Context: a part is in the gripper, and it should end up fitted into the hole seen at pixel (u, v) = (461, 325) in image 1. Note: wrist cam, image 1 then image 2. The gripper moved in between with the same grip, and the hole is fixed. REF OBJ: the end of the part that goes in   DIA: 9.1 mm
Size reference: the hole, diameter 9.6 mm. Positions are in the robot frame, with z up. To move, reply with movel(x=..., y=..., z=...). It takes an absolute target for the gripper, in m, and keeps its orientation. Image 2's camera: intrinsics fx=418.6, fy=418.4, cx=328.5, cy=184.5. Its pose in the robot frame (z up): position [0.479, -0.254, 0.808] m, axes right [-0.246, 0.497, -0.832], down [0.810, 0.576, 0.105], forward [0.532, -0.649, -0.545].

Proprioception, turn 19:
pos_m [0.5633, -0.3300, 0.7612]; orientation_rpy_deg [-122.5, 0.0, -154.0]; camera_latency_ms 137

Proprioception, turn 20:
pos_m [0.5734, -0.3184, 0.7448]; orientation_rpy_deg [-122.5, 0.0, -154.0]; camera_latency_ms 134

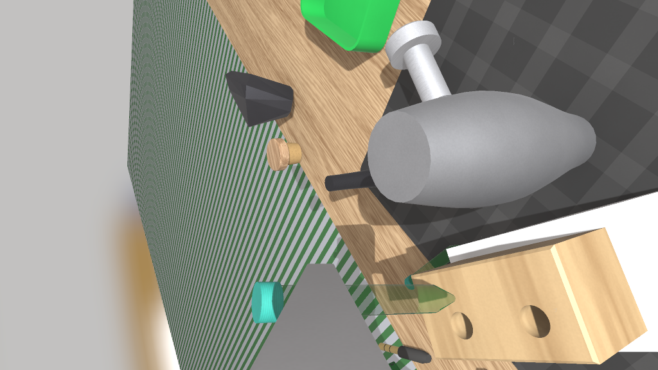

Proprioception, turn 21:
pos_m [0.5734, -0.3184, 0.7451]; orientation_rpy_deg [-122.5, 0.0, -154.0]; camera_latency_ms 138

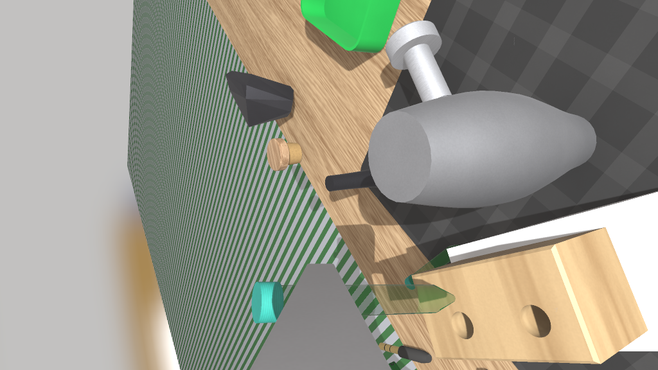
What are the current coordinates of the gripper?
[0.5734, -0.3184, 0.7451]
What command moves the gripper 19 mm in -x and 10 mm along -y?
movel(x=0.5544, y=-0.3284, z=0.7451)
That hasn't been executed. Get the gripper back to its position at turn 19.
movel(x=0.5633, y=-0.3300, z=0.7612)
